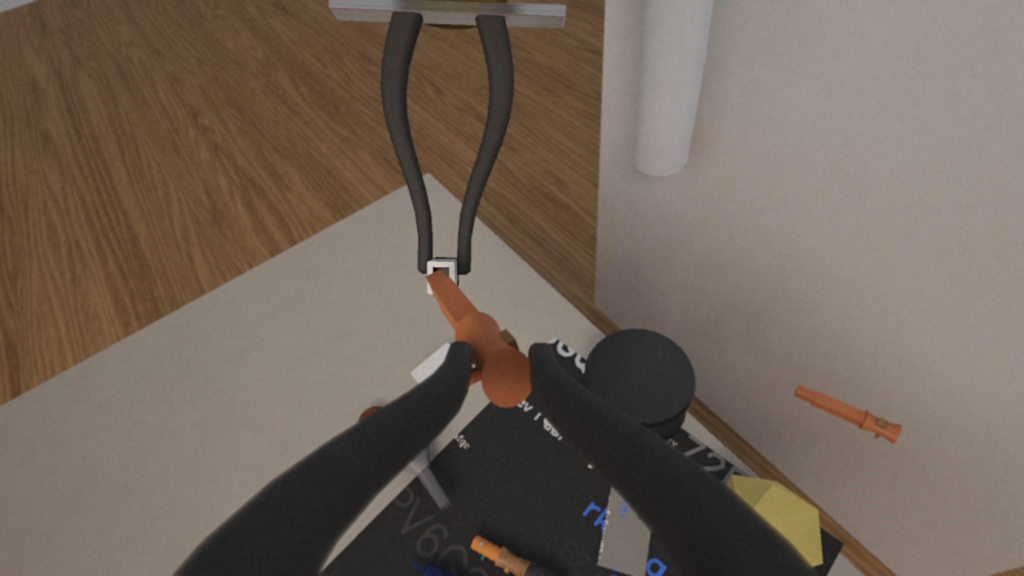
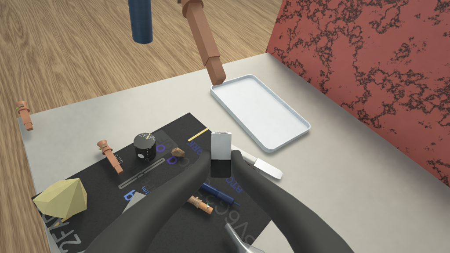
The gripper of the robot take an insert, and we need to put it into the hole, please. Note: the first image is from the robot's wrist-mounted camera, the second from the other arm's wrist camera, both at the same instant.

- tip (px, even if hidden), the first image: (436, 281)
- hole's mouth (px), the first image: (440, 278)
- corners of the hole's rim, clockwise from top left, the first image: (432, 266), (449, 267), (449, 289), (432, 288)
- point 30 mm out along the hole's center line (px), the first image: (432, 287)
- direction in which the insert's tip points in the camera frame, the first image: [-0.37, -0.33, 0.87]
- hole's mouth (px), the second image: (221, 132)
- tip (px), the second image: (219, 82)
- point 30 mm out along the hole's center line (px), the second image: (222, 85)
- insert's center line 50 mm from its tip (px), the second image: (194, 14)
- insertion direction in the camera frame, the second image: [-0.02, 1.00, 0.03]
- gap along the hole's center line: 31.9 mm
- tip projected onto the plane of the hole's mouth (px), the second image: (218, 133)
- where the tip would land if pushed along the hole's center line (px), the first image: (444, 272)

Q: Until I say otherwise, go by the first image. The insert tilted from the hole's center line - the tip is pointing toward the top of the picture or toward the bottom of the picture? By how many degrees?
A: up, 12°

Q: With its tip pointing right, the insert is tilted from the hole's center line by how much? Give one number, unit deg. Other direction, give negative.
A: -20

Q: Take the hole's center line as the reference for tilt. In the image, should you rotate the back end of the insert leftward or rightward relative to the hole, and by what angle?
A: Leftward, 20°

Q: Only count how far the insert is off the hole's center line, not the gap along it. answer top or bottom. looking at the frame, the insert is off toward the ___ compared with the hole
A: top

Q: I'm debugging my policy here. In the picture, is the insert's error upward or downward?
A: Upward

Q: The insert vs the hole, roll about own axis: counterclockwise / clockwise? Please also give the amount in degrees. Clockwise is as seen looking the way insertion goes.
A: counterclockwise, 22°

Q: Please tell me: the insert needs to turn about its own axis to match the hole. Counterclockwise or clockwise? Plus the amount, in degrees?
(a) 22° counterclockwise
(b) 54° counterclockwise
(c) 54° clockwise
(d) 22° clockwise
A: d

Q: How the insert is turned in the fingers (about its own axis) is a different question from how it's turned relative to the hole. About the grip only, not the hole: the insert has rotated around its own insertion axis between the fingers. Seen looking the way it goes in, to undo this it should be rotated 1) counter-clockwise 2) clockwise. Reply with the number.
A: 2

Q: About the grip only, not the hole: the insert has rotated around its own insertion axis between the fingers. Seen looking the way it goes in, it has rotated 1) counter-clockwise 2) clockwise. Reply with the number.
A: 1

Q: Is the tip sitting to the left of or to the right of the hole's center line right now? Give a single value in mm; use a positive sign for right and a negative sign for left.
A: 1.9

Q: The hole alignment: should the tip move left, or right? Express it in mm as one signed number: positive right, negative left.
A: -1.9
